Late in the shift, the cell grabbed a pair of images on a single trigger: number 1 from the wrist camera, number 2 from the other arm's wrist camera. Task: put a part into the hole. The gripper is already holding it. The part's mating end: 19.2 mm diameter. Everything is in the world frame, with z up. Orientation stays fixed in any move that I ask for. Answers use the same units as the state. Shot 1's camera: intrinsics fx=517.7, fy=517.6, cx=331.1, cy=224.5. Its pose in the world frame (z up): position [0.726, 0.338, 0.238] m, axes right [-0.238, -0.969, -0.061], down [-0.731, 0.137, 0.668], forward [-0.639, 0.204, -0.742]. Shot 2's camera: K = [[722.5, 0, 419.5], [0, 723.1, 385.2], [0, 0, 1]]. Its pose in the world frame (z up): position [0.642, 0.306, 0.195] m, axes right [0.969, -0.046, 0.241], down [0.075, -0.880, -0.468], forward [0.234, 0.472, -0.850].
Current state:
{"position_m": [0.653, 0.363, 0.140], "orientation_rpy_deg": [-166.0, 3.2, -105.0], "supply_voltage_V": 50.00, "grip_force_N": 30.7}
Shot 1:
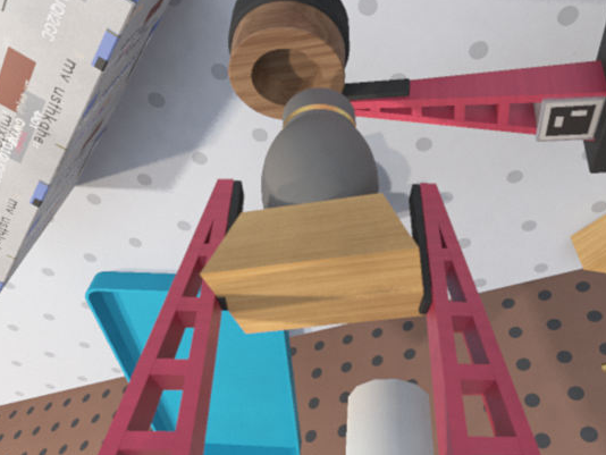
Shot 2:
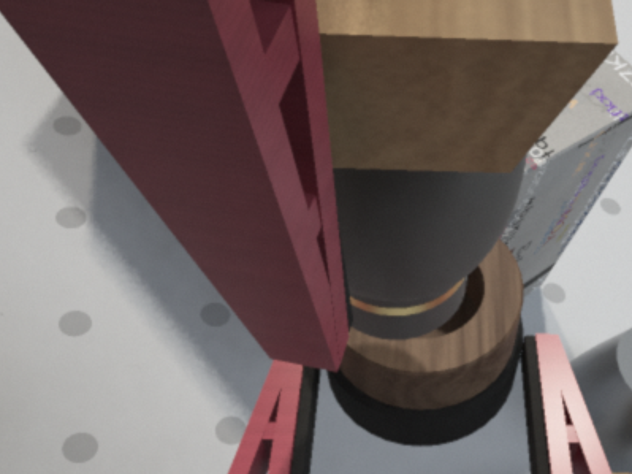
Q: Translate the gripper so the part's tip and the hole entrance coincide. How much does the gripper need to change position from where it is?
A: [0.007, 0.008, -0.011]
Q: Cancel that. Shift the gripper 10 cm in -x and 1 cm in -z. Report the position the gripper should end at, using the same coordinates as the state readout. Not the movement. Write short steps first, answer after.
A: Now at [0.653, 0.363, 0.140]
Move by [-0.100, 0.000, -0.010]
x: 0.653 - 0.100 = 0.553
y: 0.363 + 0.000 = 0.363
z: 0.140 - 0.010 = 0.130
So: [0.553, 0.363, 0.130]
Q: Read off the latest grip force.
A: 30.7 N
